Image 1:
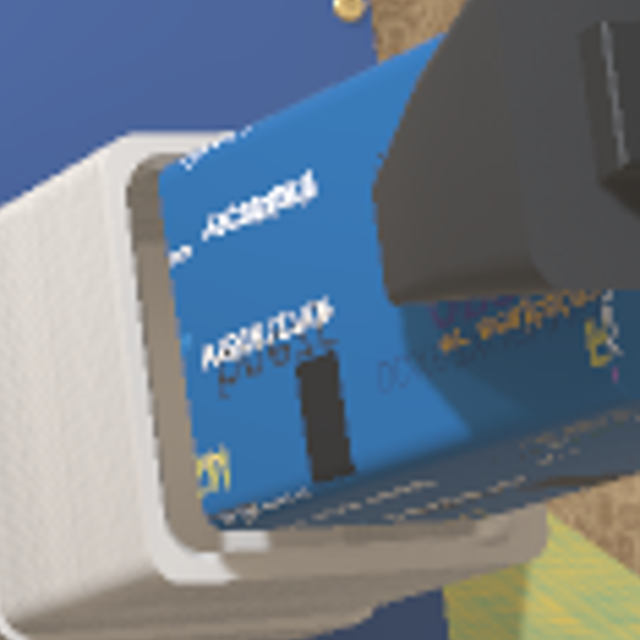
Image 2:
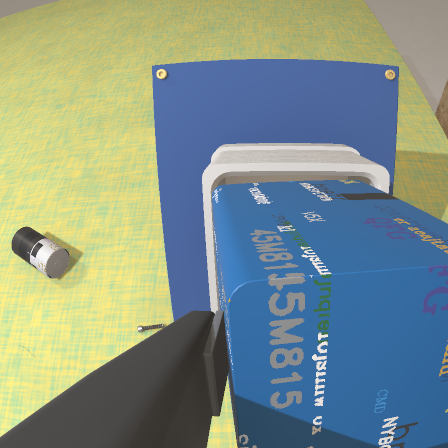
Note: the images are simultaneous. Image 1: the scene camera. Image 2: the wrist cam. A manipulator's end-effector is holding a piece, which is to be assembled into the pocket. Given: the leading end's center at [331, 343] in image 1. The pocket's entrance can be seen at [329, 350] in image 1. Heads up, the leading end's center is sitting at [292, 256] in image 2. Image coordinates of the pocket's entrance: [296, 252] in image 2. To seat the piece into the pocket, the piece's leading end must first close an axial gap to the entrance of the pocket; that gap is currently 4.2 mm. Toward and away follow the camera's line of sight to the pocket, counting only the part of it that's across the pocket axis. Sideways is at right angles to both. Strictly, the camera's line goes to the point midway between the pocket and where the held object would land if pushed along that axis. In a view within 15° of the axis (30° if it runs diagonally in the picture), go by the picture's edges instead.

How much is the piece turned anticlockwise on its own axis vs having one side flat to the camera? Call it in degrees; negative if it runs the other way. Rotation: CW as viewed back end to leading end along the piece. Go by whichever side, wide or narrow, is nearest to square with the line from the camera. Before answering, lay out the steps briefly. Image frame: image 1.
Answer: Across its leading end, its midline runs from [305, 162] to [356, 525]
Square to the camera, that would run from [267, 168] to [394, 517]
So it's rolled about 15° clockwise
So: -15
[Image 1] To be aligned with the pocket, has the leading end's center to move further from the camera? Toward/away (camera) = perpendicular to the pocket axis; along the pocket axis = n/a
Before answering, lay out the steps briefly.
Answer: Image 1: leading end at [331, 343], pocket at [329, 350]
Image 2: leading end at [292, 256], pocket at [296, 252]
Let g be the gap along the axis, d the offset away from image 1's camera, and s the offset downward in image 1
s ≈ -1.0 mm
In image 1 it looks 0.6 mm out along the axis: 0.57 g + 0.82 d = 0.6
In image 2 it looks -2.2 mm across the axis (right is positive): 1.0 d + 0.03 s = -2.2
Solving: g = 4.2 mm, d = -2.2 mm
So: yes
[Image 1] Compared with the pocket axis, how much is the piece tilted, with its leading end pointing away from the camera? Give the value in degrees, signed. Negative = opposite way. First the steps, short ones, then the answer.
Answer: If it were straight, the piece would be seen about 35° from end-on
It's seen about 42° from end-on
Its back end leans 42 - 35 = 7° further from the camera, so its leading end points nearer to the camera
So: -7
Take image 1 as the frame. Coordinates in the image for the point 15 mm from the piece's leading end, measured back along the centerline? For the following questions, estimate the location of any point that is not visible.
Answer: [394, 319]
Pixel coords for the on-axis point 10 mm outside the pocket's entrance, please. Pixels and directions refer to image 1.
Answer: [364, 335]
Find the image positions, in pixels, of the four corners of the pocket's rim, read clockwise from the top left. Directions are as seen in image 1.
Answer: [133, 166], [474, 156], [521, 531], [179, 552]
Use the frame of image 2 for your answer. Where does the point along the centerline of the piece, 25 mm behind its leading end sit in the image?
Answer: [308, 281]
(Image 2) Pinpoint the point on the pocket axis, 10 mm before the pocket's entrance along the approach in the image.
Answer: [299, 262]
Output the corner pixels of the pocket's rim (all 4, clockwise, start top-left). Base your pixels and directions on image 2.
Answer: [215, 177], [377, 177], [364, 318], [223, 321]
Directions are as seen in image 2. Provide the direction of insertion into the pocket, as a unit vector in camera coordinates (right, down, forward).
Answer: [-0.03, -0.44, 0.90]
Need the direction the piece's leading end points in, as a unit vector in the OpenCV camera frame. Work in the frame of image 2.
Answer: [-0.15, -0.42, 0.89]
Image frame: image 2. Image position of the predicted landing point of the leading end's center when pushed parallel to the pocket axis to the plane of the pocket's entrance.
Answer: [291, 252]
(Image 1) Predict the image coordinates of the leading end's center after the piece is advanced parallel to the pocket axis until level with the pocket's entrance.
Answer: [316, 349]
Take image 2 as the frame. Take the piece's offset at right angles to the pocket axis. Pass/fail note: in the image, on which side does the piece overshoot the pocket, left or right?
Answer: Left
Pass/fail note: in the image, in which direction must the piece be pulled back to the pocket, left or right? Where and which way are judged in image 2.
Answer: Right
